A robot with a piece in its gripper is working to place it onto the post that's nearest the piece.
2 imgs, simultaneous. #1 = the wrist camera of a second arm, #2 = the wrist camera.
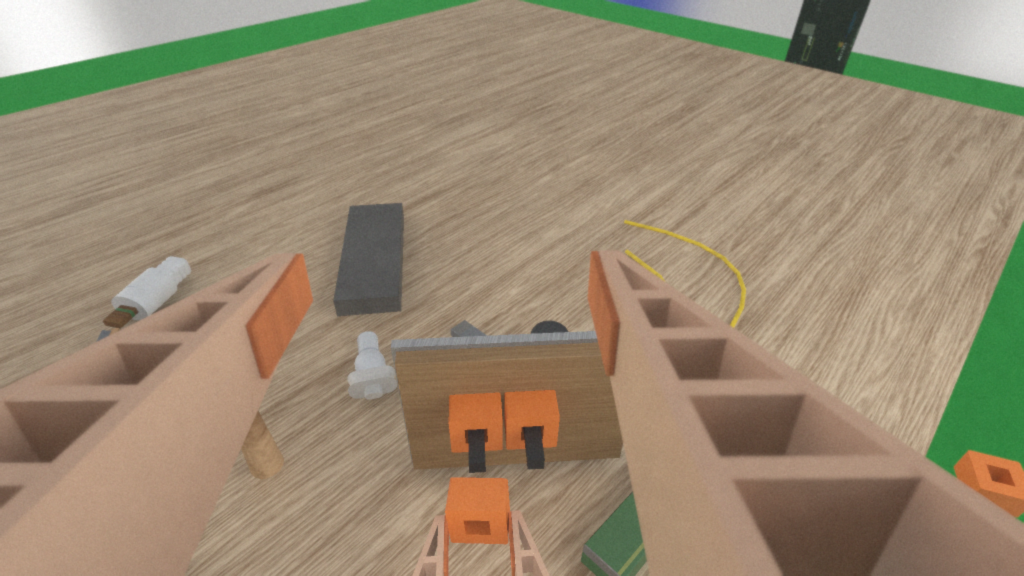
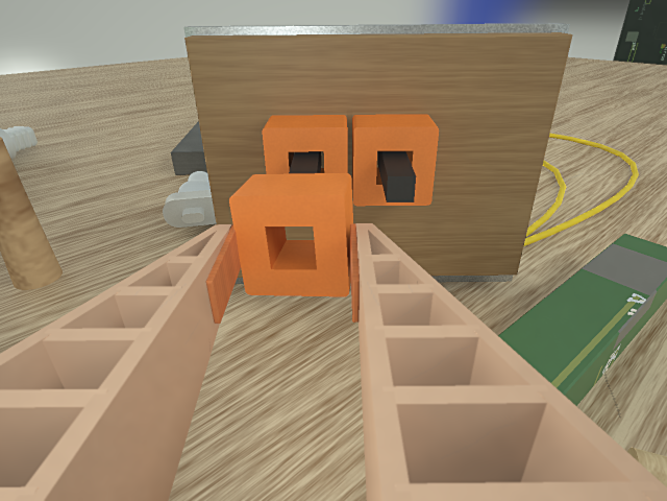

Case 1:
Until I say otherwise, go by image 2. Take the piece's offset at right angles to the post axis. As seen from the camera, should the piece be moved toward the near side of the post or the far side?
near
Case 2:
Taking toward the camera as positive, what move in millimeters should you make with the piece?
4 mm
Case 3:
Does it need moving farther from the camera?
No.
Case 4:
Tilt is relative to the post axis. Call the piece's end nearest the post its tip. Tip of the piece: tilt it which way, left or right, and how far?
7° to the left
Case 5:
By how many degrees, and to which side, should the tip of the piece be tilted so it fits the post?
7° to the left
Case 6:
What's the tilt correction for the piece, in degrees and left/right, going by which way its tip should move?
7° left
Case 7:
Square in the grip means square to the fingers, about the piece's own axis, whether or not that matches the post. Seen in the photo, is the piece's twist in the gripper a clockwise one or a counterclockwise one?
It's a counterclockwise twist.
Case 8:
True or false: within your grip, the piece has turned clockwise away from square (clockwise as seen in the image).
False
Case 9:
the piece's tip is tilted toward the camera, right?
no
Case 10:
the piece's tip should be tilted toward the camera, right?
yes
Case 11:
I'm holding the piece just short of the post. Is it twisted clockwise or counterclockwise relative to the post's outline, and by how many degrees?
Counterclockwise, 3 degrees.
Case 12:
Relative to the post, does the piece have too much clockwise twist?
No.
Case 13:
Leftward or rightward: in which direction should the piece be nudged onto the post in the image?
Leftward
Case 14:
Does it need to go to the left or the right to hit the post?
left
